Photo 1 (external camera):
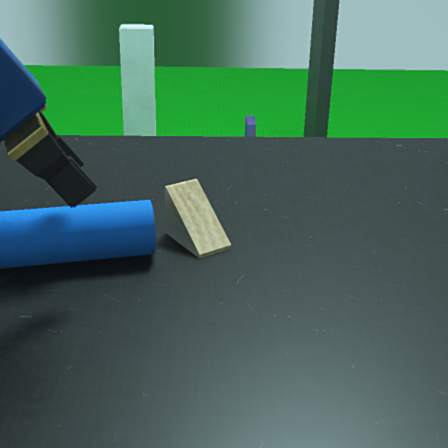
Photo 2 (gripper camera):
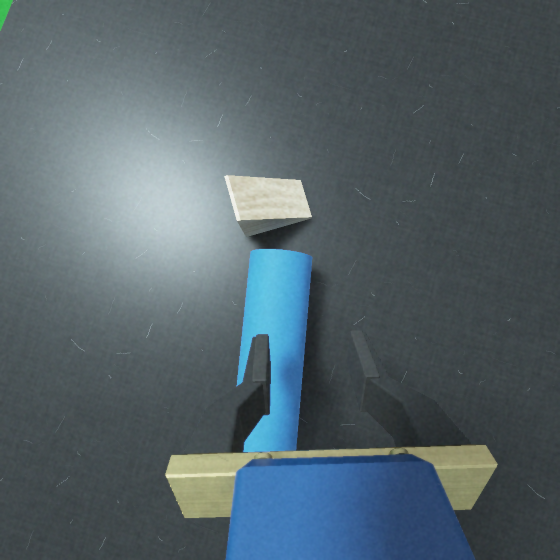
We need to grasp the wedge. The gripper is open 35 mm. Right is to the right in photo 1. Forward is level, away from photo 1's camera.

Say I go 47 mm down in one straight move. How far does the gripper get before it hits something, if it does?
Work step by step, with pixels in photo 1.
Path of the gripper's tip: (77, 184) to (82, 249)
Height above the table: 63 mm to 16 mm
After 19 mm, a finger hits the rod at (63, 209).
Answer: About 19 mm
